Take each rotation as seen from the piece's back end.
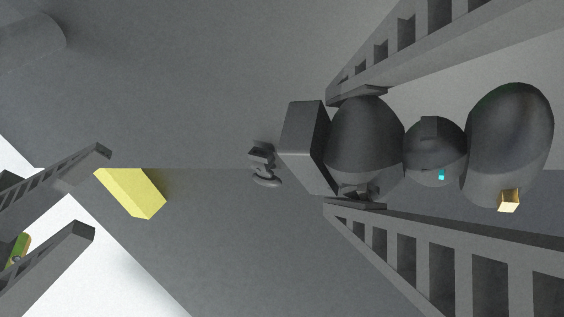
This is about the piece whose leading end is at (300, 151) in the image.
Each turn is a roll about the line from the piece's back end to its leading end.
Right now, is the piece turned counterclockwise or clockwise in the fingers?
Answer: Clockwise
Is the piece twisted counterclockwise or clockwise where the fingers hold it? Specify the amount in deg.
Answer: Clockwise, 24 deg
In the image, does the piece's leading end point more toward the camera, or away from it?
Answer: Away
